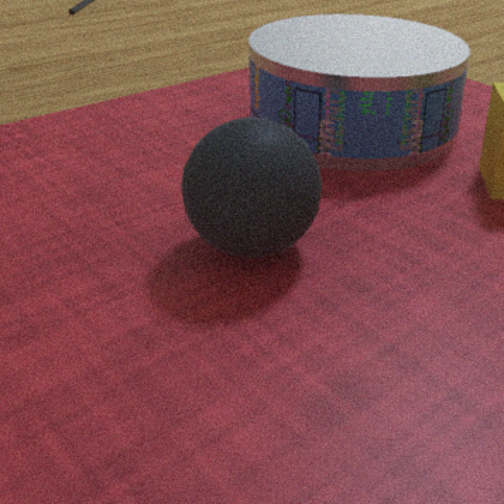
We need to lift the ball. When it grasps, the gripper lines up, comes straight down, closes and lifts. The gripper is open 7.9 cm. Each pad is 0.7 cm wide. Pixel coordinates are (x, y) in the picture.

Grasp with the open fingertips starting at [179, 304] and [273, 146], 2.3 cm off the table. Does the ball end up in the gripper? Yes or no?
Yes
